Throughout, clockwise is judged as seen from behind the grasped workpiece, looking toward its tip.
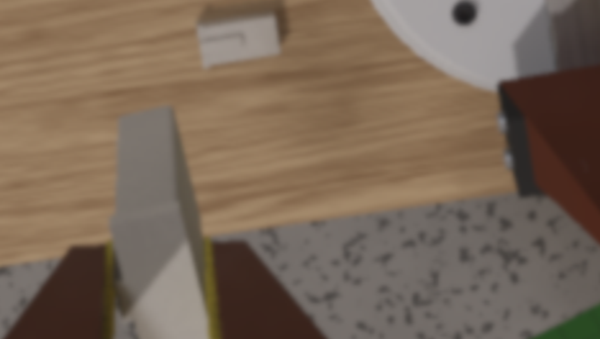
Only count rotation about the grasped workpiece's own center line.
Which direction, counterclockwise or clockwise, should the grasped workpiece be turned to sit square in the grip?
clockwise
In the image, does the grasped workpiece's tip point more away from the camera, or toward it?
away
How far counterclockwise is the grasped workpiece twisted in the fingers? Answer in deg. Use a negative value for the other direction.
12
